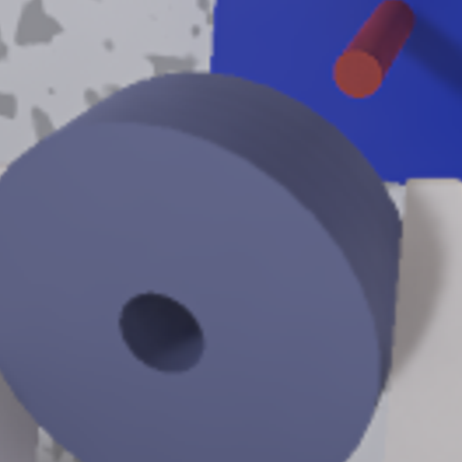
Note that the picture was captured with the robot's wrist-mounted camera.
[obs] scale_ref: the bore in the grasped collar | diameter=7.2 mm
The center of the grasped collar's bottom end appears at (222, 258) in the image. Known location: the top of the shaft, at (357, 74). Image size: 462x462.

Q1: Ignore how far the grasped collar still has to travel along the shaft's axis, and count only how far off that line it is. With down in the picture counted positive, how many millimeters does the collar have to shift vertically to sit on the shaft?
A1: -2.3 mm
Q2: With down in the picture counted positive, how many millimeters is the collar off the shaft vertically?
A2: 2.3 mm
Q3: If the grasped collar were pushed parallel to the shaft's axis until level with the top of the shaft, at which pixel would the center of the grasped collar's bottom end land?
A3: (337, 90)
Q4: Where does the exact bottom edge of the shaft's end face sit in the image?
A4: (358, 97)
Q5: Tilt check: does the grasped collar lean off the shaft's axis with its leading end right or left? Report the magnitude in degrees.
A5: Right, 1.8°
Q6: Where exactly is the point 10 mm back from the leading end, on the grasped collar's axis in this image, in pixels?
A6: (181, 308)
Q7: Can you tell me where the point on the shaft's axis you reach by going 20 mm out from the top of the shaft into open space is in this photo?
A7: (321, 128)
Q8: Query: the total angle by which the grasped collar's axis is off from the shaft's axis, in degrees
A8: 2.6°
